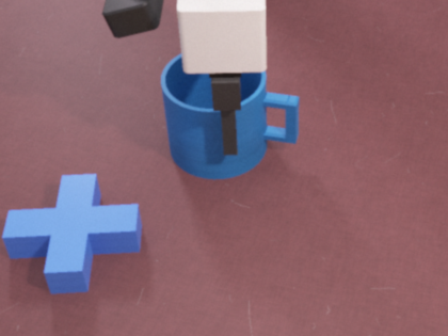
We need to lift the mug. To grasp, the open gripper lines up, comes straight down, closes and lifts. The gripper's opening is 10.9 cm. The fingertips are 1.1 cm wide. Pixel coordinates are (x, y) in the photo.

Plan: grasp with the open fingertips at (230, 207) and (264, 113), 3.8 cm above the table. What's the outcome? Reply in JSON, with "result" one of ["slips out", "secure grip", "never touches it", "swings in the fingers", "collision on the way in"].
{"result": "collision on the way in"}
